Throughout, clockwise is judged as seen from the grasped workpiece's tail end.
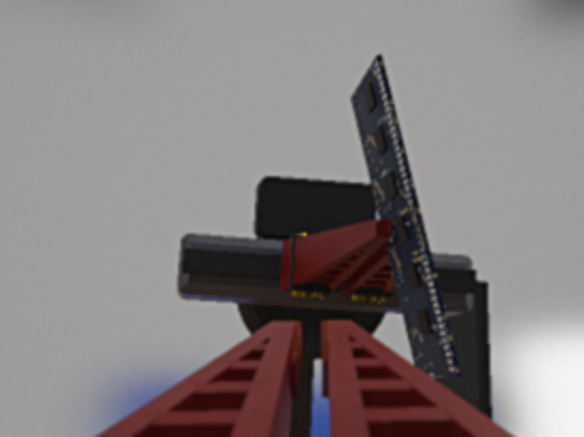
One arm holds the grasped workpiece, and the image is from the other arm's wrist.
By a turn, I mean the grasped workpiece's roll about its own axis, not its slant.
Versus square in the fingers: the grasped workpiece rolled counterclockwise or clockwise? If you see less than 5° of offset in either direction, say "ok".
clockwise
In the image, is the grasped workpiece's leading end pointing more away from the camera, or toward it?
toward
